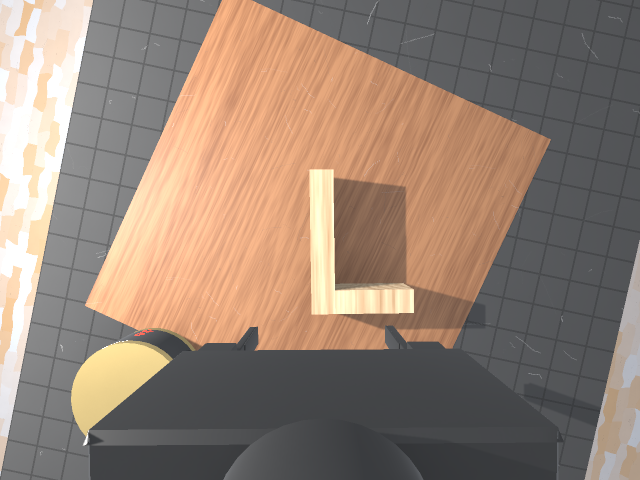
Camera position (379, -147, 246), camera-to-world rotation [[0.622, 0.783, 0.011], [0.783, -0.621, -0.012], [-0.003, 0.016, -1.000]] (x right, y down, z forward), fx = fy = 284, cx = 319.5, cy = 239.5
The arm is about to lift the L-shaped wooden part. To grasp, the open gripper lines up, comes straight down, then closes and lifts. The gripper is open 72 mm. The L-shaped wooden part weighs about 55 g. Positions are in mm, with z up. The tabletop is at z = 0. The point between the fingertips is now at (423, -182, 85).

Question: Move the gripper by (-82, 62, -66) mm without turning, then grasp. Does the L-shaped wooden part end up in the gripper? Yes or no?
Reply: Yes

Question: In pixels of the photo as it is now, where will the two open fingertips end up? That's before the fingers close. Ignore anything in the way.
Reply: (273, 177) and (364, 176)

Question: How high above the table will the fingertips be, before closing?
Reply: 19 mm

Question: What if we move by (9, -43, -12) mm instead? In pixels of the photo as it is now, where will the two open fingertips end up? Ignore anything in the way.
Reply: (218, 382) and (335, 381)

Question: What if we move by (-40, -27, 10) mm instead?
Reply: (167, 314) and (302, 313)
